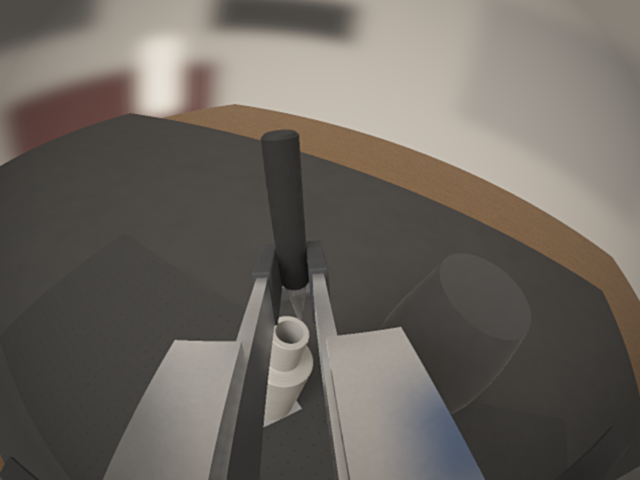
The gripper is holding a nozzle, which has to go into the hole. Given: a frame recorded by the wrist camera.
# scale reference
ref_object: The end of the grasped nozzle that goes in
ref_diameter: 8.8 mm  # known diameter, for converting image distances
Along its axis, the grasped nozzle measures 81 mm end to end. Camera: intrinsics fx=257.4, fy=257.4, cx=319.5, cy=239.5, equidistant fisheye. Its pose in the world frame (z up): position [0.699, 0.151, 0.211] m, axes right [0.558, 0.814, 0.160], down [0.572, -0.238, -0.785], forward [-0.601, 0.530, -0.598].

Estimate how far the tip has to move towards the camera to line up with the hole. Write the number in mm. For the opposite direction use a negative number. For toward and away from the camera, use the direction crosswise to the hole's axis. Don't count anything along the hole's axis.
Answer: +1

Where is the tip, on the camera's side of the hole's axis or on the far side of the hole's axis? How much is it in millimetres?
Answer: far side, 1 mm

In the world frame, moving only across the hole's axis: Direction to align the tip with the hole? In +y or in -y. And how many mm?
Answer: -y, 3 mm

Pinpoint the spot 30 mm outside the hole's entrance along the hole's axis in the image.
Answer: (301, 290)

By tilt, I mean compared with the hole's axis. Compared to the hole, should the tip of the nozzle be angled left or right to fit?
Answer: Left.

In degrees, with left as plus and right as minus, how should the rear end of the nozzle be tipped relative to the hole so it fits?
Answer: -15°

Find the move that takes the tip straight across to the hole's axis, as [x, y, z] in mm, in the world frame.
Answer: [-1.7, -2.9, 0.3]

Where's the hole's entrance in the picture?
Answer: (289, 331)

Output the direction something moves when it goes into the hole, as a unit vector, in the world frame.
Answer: [0.00, -0.10, -1.00]

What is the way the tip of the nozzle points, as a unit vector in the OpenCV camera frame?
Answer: [0.03, 0.82, 0.58]

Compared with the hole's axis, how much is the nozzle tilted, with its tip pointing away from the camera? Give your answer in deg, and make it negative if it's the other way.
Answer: +4

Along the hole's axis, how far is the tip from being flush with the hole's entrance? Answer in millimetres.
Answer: 11 mm

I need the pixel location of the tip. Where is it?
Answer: (300, 319)

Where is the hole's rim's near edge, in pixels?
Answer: (285, 343)
